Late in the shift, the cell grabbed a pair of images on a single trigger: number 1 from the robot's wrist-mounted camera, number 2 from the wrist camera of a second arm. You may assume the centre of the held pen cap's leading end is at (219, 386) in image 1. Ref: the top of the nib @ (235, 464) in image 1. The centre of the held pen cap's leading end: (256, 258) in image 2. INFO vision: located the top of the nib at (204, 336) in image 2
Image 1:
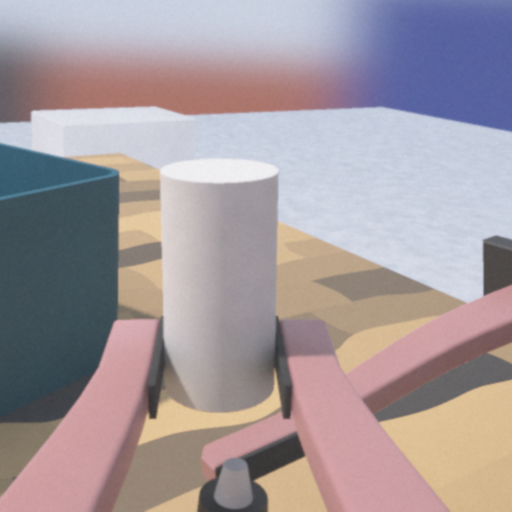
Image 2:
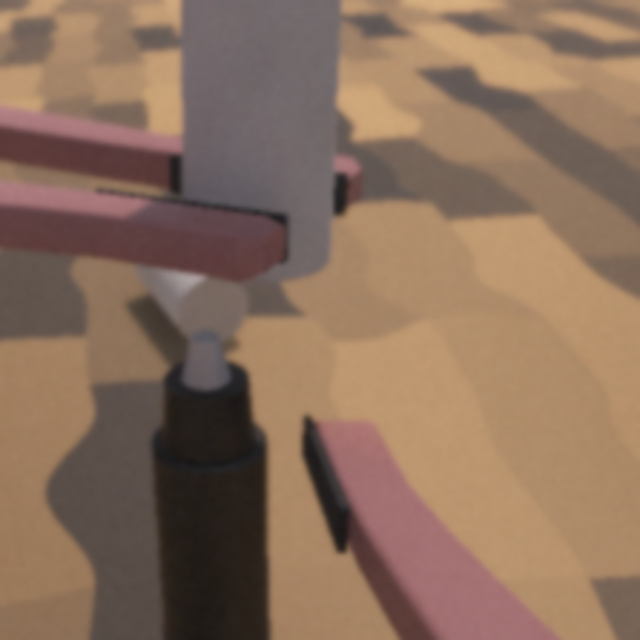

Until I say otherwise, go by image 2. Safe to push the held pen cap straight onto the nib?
Not yet. Tilt the held pen cap's upper end 2 deg nearer to the camera, pivoting on its leading end. Move the held pen cap 7 mm to the left. Then guide it straight on.
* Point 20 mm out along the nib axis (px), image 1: (242, 347)
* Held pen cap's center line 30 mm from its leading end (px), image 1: (219, 203)
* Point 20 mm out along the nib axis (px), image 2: (198, 182)
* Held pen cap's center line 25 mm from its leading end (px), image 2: (259, 44)
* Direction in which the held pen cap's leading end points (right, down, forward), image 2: [0.03, 0.93, 0.37]
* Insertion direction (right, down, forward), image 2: [0.06, 0.91, 0.41]
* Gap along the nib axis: 10 mm
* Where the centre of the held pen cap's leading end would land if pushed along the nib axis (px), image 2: (257, 335)
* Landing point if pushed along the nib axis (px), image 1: (216, 442)
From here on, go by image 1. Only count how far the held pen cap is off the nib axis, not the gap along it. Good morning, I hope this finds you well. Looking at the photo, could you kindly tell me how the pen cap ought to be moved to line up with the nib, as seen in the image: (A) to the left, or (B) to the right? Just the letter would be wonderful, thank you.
B
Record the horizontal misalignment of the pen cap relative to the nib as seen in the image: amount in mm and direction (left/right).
3 mm left
